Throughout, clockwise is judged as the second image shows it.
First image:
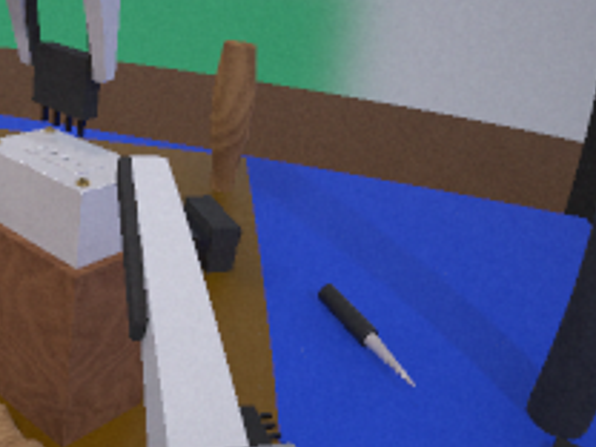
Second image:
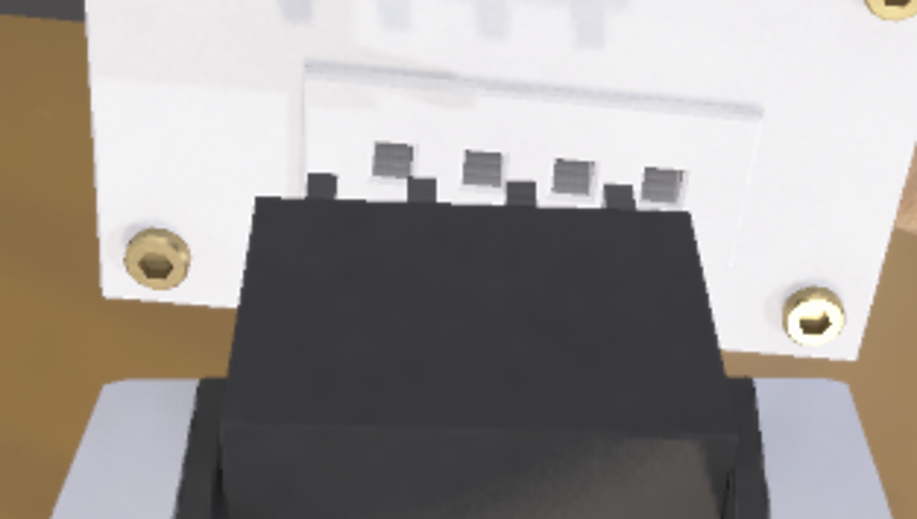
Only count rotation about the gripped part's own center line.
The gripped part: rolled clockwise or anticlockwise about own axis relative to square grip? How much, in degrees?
3.8° clockwise
